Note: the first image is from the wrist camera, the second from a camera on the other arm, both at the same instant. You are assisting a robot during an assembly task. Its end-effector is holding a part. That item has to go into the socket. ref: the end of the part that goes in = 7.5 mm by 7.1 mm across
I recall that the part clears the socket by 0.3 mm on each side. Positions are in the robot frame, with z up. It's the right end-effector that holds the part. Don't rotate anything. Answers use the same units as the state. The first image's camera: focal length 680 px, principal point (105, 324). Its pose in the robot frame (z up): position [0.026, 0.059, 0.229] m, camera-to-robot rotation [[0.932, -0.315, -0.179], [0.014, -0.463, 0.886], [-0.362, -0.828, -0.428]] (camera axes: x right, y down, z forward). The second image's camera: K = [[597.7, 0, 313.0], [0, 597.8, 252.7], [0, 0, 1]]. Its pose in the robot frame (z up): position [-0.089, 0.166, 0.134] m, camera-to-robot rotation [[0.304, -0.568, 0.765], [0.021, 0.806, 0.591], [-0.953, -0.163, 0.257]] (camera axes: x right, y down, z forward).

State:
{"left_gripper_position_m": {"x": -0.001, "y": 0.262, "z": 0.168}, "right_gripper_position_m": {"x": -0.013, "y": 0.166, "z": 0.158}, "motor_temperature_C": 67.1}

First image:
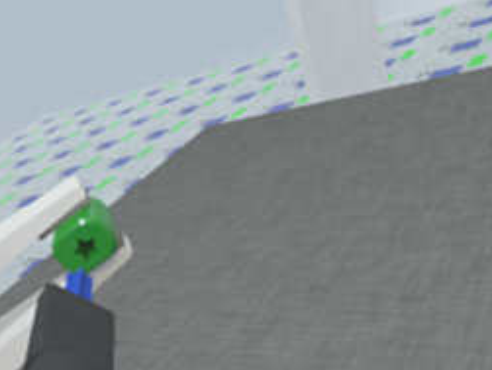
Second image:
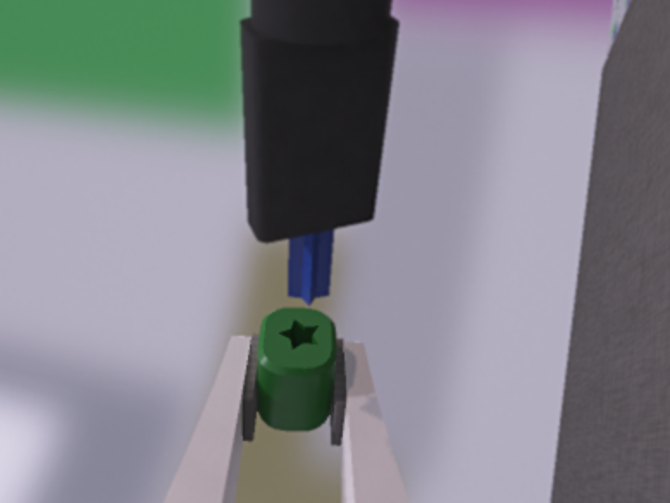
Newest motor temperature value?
67.1 C
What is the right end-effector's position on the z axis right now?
0.158 m
